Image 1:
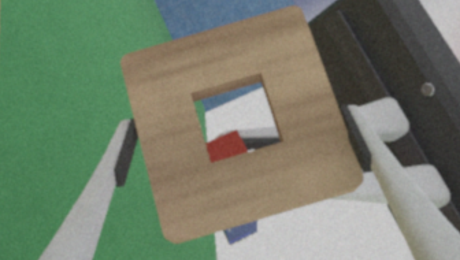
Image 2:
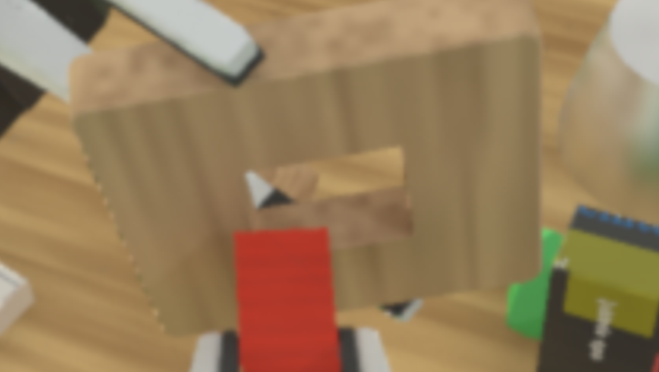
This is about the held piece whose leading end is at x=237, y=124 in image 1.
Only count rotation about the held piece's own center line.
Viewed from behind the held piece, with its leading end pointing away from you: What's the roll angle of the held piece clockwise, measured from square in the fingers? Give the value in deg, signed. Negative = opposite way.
-13
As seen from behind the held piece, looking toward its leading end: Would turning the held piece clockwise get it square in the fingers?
Yes
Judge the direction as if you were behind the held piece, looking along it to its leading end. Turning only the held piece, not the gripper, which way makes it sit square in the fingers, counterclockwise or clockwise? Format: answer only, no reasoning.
Clockwise
